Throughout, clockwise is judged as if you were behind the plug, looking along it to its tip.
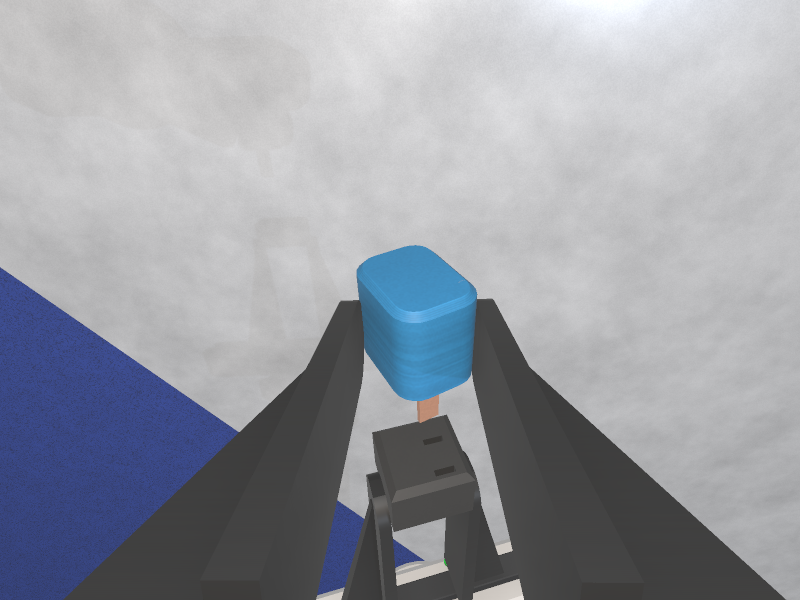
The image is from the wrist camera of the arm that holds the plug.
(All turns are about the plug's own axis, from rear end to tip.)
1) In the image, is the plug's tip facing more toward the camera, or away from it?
away
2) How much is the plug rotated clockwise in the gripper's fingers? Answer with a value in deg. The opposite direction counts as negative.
-29
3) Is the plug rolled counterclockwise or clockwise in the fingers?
counterclockwise
